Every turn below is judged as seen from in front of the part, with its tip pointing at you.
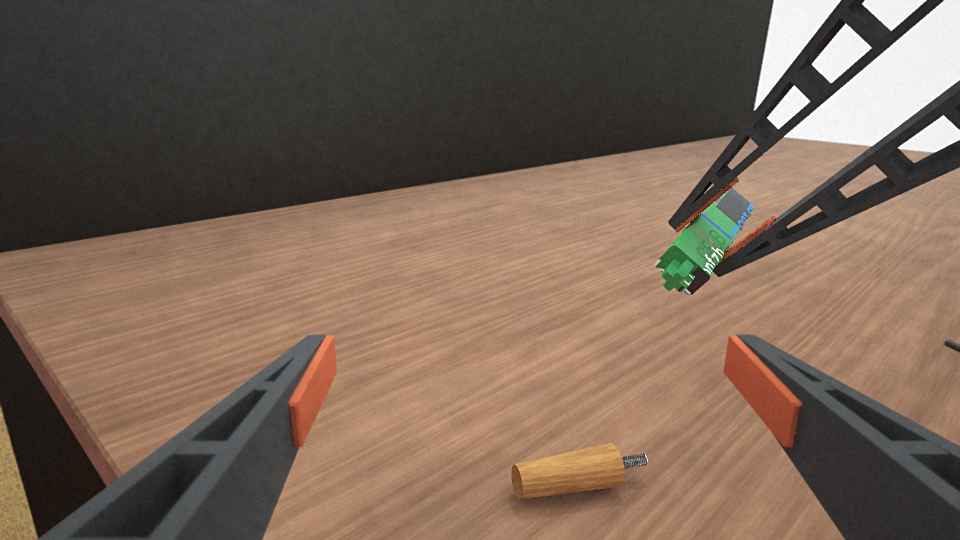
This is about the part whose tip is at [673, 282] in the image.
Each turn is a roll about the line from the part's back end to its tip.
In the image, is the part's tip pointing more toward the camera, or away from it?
toward
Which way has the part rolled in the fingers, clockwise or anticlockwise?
anticlockwise
